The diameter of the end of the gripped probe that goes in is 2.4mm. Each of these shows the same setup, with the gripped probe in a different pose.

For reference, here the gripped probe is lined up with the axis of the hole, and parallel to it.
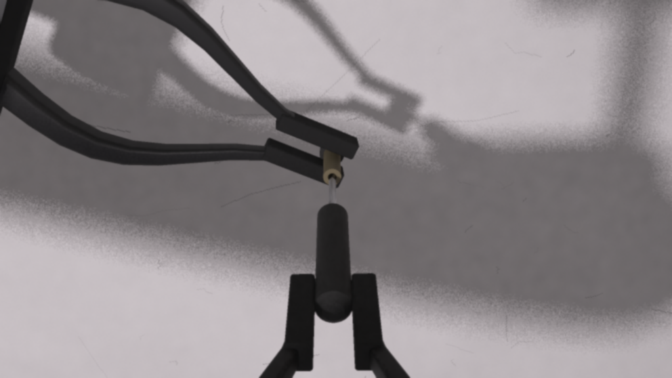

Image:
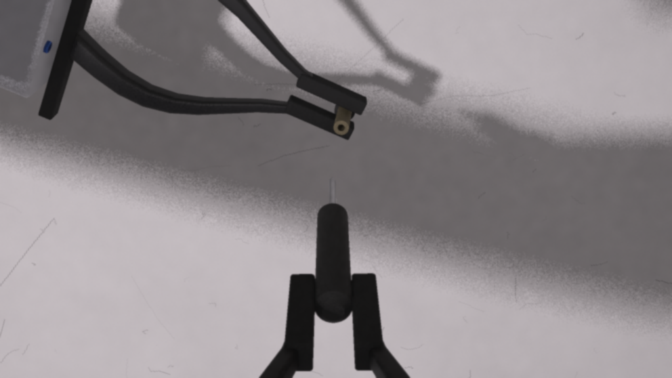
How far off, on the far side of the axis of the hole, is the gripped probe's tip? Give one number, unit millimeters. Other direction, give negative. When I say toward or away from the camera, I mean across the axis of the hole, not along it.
-0.9

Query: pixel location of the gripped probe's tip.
[332, 177]

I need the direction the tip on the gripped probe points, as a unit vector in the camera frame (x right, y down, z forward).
[-0.01, -0.43, 0.91]

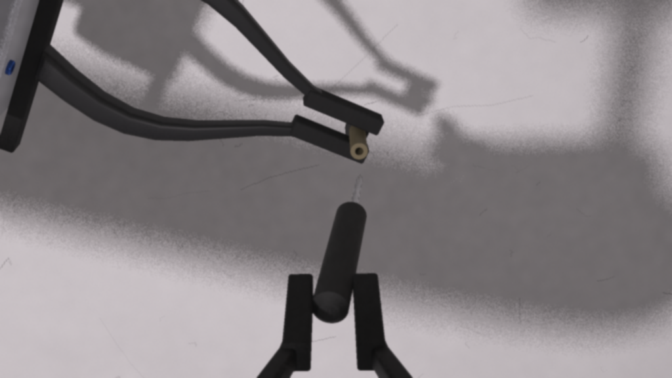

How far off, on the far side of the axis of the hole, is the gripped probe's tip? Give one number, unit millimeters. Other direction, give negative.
4.1

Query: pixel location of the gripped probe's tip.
[360, 174]

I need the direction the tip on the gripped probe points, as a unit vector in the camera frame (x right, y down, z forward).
[0.13, -0.44, 0.89]

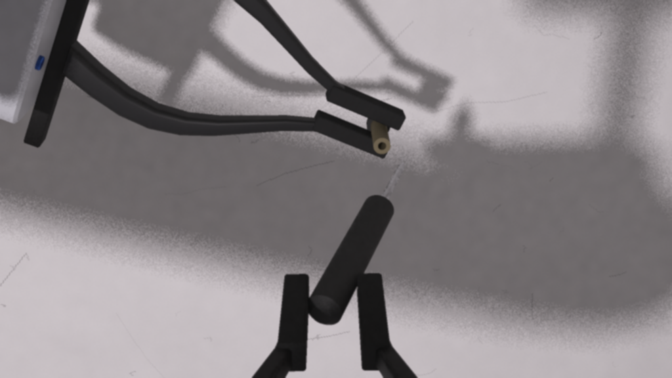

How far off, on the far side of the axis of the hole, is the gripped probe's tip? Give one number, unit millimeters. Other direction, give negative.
-0.3

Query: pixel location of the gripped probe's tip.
[403, 161]

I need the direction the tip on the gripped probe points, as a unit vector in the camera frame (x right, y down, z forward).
[0.33, -0.50, 0.80]
